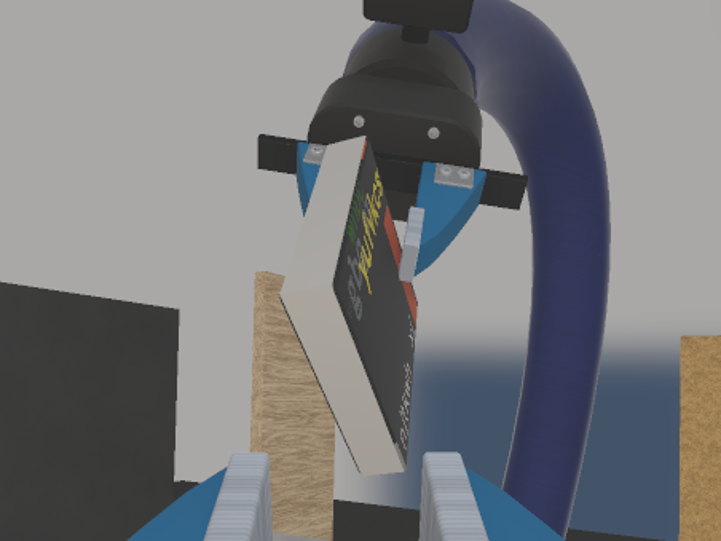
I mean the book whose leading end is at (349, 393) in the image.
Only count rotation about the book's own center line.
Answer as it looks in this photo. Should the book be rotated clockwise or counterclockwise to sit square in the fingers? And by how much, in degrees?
Clockwise, 23°
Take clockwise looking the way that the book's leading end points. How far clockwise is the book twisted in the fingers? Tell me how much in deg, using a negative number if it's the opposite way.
23
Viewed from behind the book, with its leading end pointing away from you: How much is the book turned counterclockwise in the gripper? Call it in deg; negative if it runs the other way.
-23
